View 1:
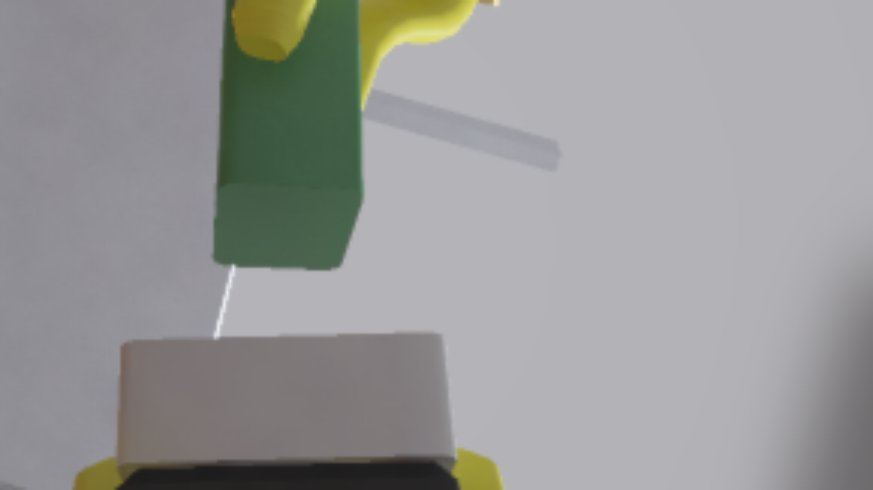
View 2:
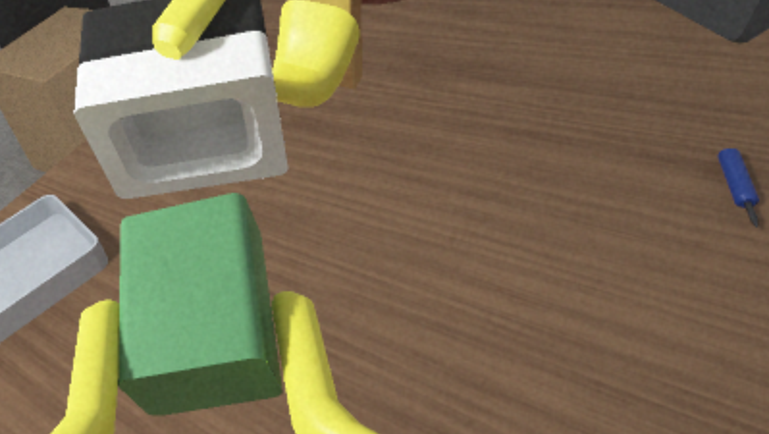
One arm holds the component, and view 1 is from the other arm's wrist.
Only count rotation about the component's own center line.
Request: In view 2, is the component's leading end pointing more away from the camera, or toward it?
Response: away

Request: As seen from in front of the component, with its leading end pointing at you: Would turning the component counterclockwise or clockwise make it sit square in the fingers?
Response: counterclockwise
